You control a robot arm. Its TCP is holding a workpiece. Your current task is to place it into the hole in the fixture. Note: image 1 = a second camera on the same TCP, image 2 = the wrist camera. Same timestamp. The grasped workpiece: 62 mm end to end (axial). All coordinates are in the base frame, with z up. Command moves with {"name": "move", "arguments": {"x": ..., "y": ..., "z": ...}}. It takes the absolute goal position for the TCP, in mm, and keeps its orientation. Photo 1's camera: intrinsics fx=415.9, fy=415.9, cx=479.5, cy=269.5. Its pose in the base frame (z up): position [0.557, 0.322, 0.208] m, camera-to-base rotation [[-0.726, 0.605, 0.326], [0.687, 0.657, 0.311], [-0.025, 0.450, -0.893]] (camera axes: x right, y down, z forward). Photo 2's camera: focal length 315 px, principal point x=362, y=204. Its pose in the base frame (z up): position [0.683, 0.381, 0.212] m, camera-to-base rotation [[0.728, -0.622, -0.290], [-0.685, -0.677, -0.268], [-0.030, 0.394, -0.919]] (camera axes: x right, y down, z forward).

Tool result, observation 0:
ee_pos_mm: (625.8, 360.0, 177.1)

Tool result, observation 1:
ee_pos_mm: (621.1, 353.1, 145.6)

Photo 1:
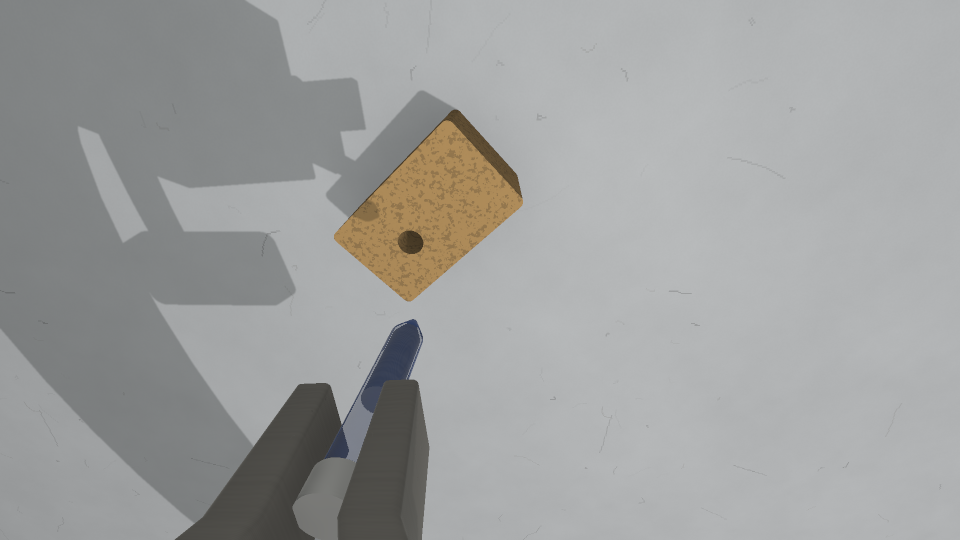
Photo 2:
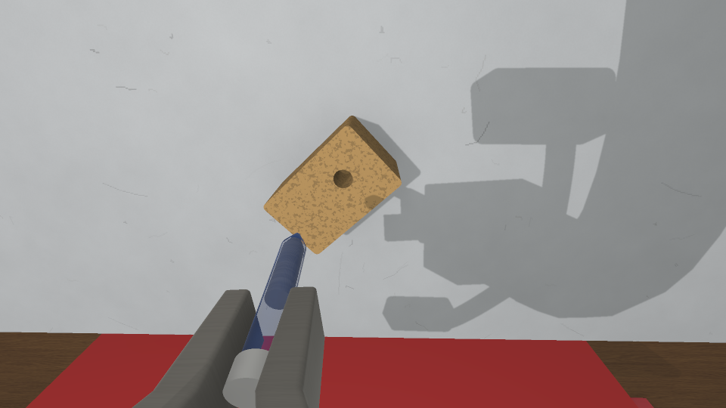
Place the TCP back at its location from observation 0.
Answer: {"name": "move", "arguments": {"x": 625.8, "y": 360.0, "z": 177.1}}

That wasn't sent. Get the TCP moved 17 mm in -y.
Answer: {"name": "move", "arguments": {"x": 621.1, "y": 336.1, "z": 145.6}}
